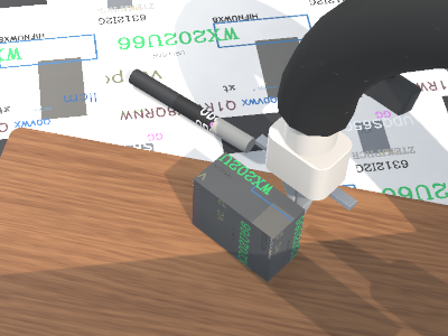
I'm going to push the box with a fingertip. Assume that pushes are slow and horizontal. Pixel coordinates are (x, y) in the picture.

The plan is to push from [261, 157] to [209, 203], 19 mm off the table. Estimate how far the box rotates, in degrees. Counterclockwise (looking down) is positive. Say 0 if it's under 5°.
33
